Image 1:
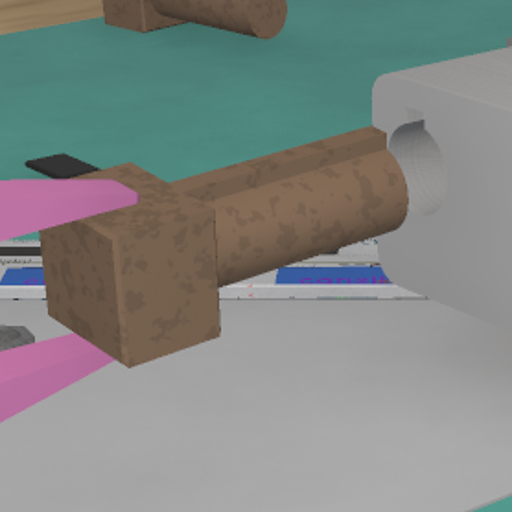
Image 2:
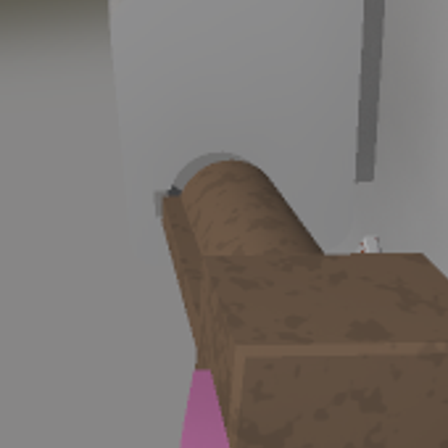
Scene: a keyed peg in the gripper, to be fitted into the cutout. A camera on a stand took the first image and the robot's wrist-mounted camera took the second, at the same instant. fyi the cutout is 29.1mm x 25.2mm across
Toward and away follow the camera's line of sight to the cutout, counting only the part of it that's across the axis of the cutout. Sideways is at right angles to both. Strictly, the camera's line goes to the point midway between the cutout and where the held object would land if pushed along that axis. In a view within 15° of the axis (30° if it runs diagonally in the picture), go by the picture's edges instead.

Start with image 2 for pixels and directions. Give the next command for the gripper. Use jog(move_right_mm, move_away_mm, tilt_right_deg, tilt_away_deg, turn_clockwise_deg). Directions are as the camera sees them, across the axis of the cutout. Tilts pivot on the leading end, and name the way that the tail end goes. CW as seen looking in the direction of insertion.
jog(-1.5, 3.0, -2, 0, -6)
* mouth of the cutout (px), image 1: x=416, y=169
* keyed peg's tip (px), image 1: x=378, y=186
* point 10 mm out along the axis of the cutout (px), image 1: x=388, y=177
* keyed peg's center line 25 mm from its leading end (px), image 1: x=305, y=209
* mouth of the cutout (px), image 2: x=216, y=198
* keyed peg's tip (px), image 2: x=227, y=208
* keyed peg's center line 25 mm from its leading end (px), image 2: x=248, y=249
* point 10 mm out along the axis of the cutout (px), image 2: x=222, y=212
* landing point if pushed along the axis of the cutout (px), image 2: x=218, y=186
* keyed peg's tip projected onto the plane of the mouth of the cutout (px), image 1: x=424, y=174

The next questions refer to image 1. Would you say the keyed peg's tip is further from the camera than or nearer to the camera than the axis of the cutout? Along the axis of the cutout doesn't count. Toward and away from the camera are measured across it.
nearer

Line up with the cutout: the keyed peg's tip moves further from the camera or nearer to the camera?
further
